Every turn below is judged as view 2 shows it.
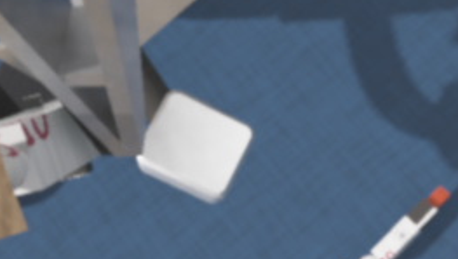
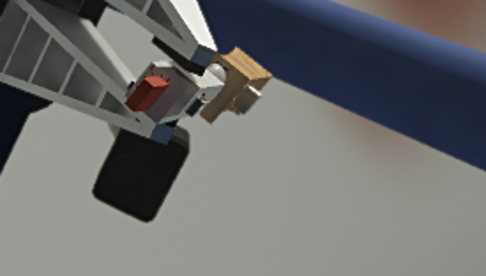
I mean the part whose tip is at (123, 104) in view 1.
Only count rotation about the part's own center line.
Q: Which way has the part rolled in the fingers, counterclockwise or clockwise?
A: Clockwise
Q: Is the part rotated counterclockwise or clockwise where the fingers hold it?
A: Clockwise
